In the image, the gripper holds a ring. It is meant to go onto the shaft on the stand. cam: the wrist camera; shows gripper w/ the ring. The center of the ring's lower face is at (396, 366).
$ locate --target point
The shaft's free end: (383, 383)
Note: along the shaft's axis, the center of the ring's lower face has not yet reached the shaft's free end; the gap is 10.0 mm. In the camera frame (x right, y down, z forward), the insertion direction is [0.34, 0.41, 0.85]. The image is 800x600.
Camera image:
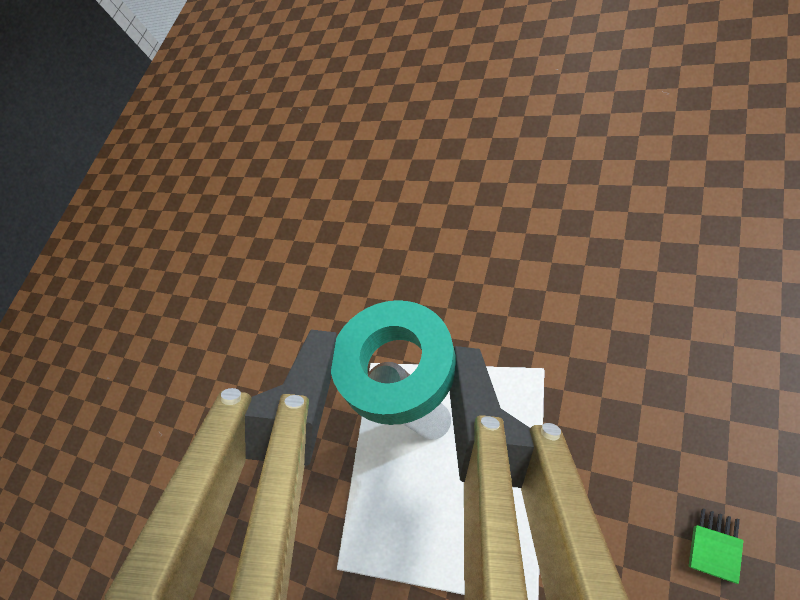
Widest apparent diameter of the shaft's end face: 37 px
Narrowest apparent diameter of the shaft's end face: 32 px
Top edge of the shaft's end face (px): (383, 365)
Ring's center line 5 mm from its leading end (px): (393, 360)
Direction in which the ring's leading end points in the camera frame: [0.20, 0.53, 0.82]
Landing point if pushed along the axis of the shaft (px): (407, 375)

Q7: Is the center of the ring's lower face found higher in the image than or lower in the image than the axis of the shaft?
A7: Higher

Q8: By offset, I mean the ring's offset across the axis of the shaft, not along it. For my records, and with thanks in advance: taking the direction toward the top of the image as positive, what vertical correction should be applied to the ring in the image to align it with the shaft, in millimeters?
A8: -1.6 mm

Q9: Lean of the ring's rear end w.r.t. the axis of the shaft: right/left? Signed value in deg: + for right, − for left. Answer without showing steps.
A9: 8

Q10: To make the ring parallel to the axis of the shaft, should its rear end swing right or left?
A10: Left

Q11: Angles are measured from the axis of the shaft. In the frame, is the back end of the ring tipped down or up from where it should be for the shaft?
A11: up

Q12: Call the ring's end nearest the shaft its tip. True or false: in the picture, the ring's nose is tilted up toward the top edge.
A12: False
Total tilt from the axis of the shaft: 10 degrees
